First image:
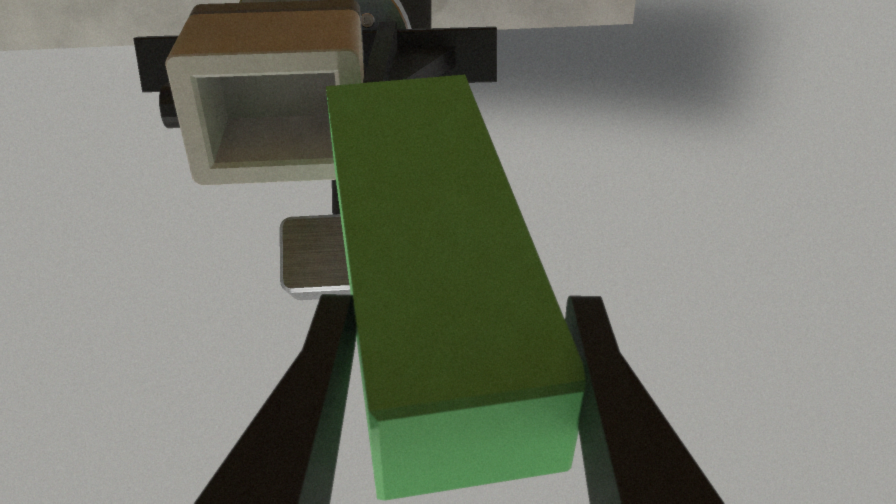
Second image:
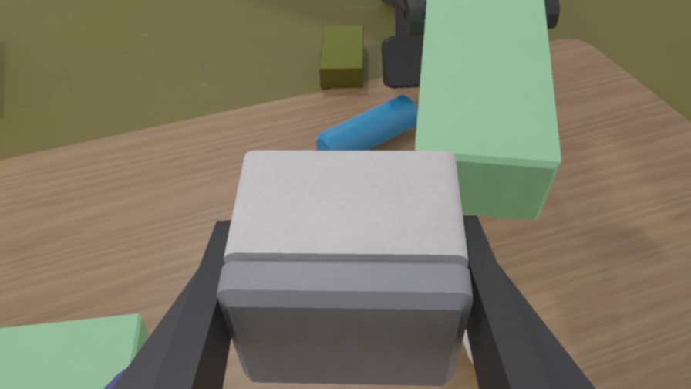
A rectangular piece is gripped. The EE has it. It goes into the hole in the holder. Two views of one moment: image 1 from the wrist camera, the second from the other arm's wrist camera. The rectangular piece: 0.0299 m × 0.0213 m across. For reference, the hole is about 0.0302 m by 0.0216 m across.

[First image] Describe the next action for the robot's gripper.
Tilt the rectangular piece's back end 6.4° left and 3.8° closer to the camera, pivoting on its tip. Shift the rectangular piece 27.8 mm left and 6.2 mm farther from the camera. Then guide it straight in.
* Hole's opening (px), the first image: (271, 121)
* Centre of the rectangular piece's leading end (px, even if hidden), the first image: (397, 120)
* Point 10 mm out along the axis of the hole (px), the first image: (267, 142)
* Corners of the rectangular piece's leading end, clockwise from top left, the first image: (330, 87), (459, 77), (457, 150), (338, 162)
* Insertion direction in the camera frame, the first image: [-0.08, -0.60, 0.80]
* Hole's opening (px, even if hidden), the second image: (350, 204)
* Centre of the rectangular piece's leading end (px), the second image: (479, 190)
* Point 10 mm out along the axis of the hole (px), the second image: (351, 170)
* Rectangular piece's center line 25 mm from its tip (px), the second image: (479, 109)
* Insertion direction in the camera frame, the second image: [-0.03, 0.75, -0.66]
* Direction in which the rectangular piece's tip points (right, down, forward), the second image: [-0.13, 0.80, -0.58]
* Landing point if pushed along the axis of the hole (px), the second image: (482, 210)
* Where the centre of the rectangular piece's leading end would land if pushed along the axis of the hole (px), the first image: (396, 109)
